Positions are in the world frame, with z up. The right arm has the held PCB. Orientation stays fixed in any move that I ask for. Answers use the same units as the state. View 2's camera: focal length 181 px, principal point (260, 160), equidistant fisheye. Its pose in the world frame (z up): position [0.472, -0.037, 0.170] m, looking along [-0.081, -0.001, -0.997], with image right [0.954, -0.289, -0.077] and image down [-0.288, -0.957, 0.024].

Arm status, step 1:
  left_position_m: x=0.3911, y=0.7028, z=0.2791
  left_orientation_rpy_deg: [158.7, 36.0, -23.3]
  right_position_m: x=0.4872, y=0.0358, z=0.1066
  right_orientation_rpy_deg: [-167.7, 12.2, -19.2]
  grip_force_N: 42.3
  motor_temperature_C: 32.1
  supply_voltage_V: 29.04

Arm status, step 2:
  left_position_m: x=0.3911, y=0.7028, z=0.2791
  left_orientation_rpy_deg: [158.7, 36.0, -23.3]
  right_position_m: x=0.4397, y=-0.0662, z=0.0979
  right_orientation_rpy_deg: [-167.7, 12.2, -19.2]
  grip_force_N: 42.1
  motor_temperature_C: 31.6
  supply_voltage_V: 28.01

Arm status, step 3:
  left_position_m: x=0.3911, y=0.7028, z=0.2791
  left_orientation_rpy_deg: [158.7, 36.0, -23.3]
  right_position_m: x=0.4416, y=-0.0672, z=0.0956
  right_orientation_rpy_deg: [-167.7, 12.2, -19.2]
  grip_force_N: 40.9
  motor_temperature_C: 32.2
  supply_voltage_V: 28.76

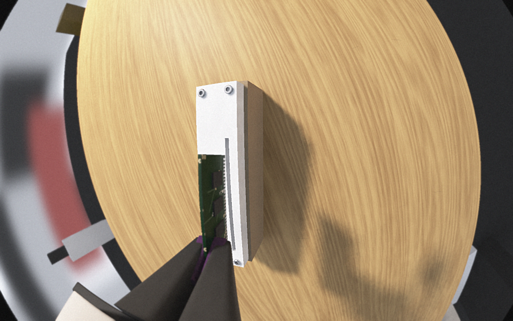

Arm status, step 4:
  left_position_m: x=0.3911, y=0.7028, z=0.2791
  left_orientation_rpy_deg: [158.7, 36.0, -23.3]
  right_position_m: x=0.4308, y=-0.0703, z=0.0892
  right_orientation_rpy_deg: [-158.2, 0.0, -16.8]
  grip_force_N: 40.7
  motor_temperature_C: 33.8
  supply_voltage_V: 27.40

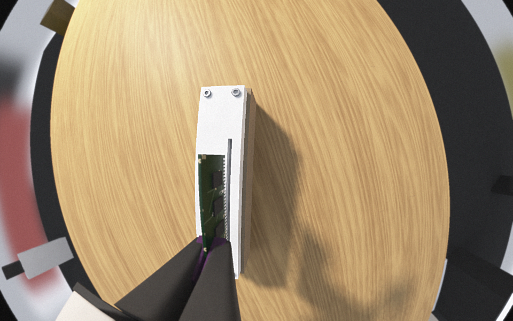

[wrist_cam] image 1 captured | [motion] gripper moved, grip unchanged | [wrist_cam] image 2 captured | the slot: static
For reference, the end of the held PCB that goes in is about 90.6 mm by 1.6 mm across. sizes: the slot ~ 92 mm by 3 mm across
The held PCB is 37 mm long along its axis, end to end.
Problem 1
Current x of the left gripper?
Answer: 0.3911
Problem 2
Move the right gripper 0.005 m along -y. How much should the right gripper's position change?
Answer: x=0.0000, y=-0.0050, z=0.0000
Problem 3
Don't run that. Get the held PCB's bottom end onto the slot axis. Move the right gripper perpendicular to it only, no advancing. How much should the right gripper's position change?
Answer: x=0.0016, y=0.0104, z=0.0000
